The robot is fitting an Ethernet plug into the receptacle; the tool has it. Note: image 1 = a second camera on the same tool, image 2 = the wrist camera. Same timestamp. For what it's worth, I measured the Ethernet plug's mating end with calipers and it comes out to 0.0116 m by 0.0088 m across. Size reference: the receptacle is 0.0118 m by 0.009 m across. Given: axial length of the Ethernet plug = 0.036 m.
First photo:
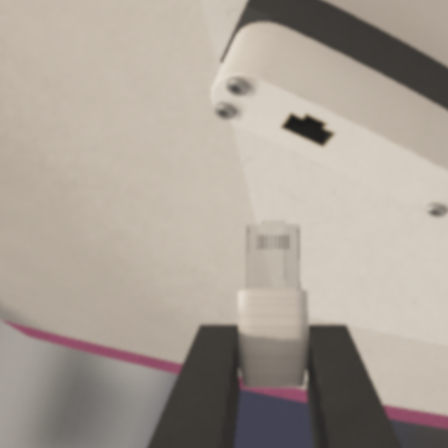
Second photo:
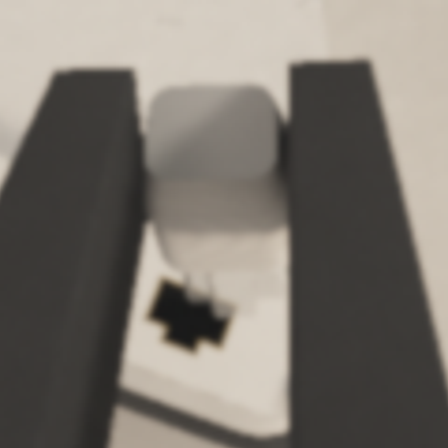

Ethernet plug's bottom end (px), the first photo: (273, 228)
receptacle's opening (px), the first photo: (307, 130)
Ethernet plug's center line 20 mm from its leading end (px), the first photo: (273, 315)
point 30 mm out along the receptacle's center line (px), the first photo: (277, 230)
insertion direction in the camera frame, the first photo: [0.26, -0.90, 0.36]
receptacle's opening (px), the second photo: (191, 312)
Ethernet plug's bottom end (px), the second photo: (237, 276)
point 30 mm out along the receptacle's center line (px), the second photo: (229, 265)
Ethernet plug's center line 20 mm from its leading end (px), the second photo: (223, 203)
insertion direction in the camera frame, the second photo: [-0.24, 0.45, 0.86]
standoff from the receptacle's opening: 30 mm
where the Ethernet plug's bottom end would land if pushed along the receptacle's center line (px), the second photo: (196, 322)
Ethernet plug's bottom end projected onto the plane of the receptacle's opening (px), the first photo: (304, 126)

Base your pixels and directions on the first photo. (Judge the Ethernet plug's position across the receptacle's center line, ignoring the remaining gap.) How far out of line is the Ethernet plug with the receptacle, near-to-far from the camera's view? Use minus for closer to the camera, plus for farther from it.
-1 mm

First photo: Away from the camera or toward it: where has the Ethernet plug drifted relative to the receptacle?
Toward it

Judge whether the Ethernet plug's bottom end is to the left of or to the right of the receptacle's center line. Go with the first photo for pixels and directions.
left

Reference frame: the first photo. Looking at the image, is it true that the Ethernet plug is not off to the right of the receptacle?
Yes

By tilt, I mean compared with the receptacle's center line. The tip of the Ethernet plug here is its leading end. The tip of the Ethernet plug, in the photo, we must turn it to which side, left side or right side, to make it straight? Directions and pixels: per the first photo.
right

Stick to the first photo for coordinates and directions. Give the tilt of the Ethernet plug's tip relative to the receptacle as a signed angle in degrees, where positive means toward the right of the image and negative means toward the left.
-16°

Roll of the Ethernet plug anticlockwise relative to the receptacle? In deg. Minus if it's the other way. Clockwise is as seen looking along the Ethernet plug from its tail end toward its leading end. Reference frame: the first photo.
19

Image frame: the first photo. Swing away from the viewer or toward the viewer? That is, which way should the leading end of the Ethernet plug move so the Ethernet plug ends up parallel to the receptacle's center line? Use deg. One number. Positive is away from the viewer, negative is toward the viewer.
8

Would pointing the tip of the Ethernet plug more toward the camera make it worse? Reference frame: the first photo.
Yes

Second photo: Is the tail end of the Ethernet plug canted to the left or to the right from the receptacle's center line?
left
